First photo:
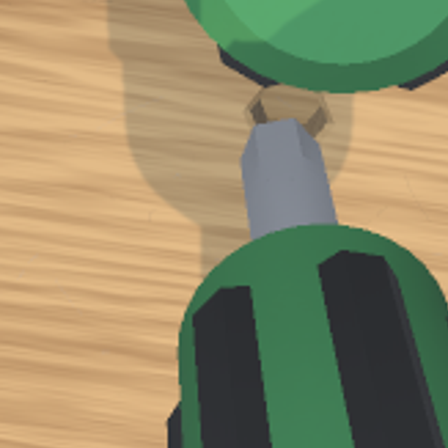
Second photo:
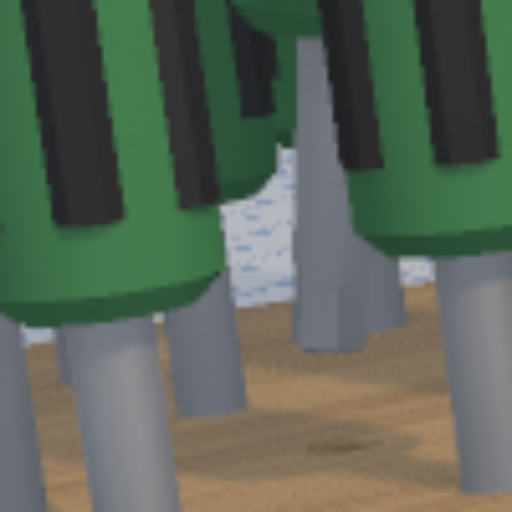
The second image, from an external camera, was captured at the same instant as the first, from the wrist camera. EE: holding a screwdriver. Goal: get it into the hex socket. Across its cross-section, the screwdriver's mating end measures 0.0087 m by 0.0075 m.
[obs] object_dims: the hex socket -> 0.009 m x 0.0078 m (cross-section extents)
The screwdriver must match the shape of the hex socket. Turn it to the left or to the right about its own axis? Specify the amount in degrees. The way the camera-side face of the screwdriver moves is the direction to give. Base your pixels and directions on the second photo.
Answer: 18° left
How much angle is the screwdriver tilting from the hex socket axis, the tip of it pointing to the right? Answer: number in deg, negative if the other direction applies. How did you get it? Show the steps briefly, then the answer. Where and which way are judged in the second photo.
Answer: Tip at (328, 348)
20 mm back along its center line: (333, 175)
If it were straight, that would be at (305, 176)
The difference has a component of 28.1 px to the right
At about 8.98 px/mm, that's 28.1 / 8.98 = 3.1 mm
Its rear end leans asin(3.1 / 20) = 9° that way, so its tip points to the left
Answer: -9
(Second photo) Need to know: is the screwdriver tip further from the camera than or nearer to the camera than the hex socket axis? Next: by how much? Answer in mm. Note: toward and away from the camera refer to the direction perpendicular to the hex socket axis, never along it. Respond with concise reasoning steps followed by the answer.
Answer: The second photo: tip at (328, 348), hex socket at (347, 444)
The first photo: tip at (279, 150), hex socket at (288, 118)
Let g be the gap along the axis, d the offset away from the second photo's camera, and s the offset to the right in the second photo
s ≈ -0.6 mm
In the second photo it looks 11.2 mm out along the axis: 0.98 g + 0.18 d = 11.2
In the first photo it looks 3.6 mm out along the axis: 0.31 g - 0.85 d + 0.43 s = 3.6
Solving: g = 11.5 mm, d = -0.3 mm
Answer: 0.3 mm nearer
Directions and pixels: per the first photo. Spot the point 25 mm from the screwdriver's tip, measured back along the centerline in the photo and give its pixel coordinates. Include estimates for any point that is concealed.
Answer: (300, 265)
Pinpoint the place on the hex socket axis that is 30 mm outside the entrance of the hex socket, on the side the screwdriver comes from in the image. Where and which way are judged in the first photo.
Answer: (280, 214)
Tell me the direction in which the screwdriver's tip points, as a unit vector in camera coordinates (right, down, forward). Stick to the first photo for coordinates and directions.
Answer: [-0.11, -0.38, 0.92]
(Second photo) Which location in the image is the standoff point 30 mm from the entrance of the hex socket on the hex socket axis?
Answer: (312, 187)
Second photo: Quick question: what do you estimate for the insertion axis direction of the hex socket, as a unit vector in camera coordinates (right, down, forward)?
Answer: [0.09, 0.98, 0.19]
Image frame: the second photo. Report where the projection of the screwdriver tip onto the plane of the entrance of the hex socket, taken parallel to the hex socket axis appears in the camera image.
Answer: (342, 445)
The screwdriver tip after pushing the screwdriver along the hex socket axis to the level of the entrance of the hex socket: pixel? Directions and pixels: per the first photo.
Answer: (282, 117)
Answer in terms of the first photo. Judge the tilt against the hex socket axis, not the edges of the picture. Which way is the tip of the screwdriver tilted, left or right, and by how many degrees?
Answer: Left, 7 degrees
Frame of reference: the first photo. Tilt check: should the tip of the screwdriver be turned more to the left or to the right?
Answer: right
